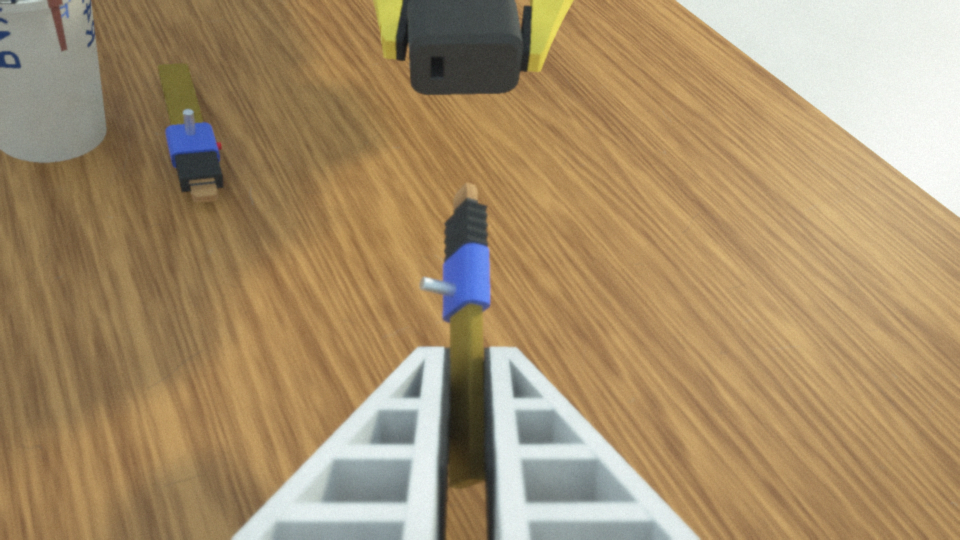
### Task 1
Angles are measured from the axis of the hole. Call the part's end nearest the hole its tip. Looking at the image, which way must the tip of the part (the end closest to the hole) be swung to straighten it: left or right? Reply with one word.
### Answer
left
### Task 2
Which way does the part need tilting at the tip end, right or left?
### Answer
Left
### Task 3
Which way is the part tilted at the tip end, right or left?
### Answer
Right
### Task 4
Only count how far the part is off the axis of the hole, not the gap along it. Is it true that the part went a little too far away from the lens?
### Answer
Yes
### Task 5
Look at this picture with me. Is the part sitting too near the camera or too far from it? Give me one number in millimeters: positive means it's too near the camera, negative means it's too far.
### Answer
-3 mm
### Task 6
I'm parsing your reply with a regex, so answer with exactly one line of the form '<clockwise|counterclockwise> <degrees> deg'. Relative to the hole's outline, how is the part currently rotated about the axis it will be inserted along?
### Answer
clockwise 26 deg
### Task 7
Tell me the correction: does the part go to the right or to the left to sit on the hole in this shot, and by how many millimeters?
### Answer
To the left, 4 millimeters
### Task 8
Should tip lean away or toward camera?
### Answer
away
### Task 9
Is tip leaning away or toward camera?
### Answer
toward
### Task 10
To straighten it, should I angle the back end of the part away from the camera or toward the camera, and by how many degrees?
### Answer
Toward the camera, 5 degrees
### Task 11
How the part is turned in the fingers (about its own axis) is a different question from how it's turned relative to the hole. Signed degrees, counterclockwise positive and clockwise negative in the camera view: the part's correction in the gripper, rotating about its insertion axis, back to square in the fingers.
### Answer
28°
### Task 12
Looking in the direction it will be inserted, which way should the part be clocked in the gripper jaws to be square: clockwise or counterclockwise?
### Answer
Counterclockwise
